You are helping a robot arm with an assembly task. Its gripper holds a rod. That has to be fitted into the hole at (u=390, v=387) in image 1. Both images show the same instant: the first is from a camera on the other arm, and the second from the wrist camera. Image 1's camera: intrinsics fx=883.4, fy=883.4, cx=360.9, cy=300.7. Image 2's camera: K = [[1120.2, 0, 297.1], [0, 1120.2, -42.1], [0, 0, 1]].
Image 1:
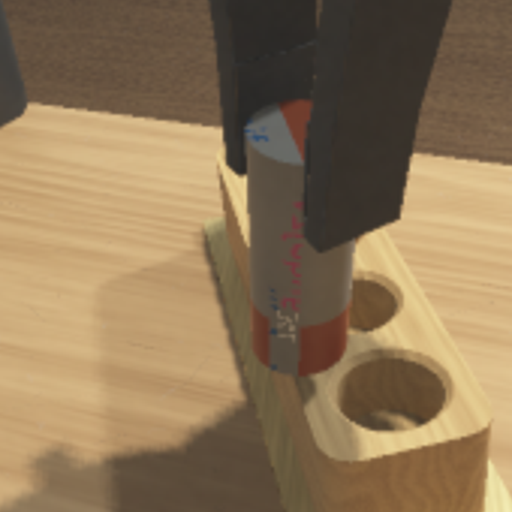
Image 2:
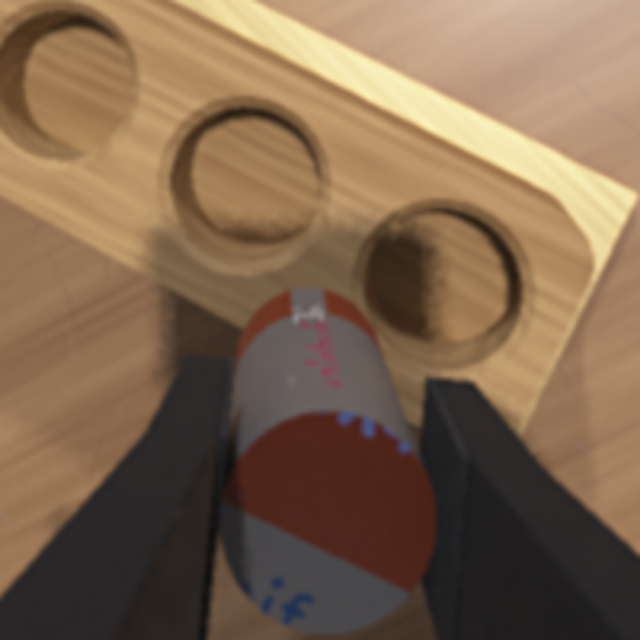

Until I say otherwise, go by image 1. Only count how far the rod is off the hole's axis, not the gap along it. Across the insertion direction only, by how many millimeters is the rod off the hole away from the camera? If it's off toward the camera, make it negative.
+9.9 mm
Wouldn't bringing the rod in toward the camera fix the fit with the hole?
Yes
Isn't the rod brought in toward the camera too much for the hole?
No
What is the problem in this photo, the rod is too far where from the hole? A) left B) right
A
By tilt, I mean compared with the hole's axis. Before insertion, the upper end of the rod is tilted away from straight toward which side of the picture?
Right
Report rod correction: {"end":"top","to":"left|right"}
{"end":"top","to":"left"}
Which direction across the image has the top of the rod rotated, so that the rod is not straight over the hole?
Right
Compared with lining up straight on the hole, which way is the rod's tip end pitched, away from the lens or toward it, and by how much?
Away from the lens, 7°
